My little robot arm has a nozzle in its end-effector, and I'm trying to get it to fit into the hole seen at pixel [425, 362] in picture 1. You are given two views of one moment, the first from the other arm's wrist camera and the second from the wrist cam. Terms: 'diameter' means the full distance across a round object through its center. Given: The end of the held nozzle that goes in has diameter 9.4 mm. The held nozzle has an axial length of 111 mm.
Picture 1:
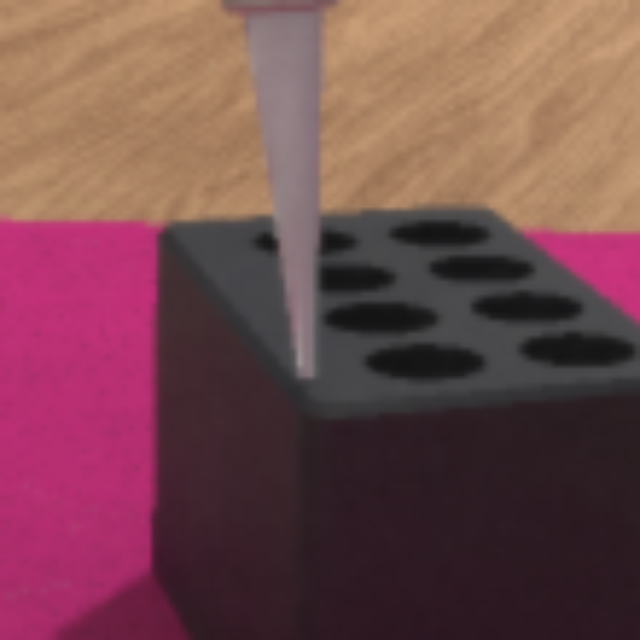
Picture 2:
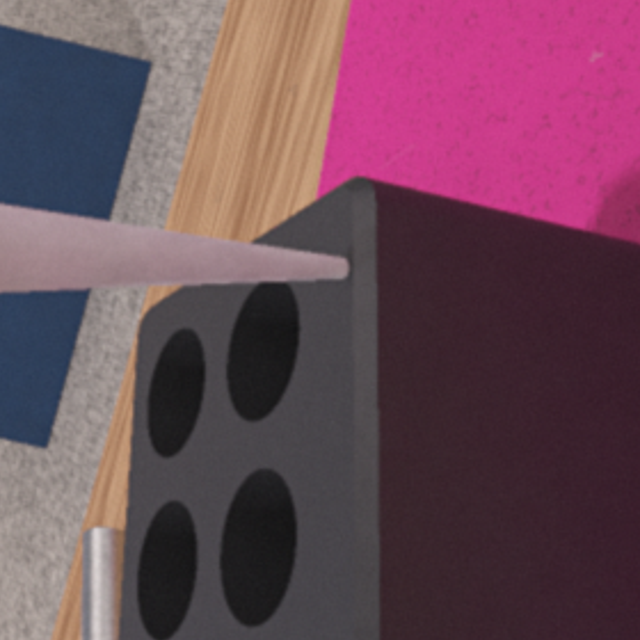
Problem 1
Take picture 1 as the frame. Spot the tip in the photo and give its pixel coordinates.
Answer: (308, 378)
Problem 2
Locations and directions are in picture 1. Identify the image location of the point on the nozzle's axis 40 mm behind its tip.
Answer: (284, 41)
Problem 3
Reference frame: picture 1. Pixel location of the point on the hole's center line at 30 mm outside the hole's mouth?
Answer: (432, 121)
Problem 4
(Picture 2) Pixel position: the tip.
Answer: (342, 268)
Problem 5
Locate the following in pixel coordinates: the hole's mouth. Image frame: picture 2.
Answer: (261, 348)
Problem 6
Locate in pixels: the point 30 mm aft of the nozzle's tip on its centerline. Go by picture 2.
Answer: (39, 250)
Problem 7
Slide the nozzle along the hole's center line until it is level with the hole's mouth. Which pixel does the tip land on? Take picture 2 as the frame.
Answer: (345, 269)
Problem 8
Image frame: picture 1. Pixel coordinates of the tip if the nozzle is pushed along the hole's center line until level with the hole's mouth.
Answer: (307, 380)
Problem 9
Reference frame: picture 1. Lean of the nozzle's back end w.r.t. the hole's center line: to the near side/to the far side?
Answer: Far side
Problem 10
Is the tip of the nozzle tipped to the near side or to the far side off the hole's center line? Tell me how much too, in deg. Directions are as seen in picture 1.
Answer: Near side, 10 degrees
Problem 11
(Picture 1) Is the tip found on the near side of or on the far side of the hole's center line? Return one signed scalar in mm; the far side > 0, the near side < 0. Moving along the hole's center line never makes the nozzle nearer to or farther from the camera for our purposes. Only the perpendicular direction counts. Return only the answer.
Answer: -8
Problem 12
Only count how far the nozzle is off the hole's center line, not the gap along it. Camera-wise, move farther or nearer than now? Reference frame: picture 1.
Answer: Farther
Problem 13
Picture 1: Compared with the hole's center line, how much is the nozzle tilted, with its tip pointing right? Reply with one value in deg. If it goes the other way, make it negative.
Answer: 5
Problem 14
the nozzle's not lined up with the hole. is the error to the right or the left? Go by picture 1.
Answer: to the left
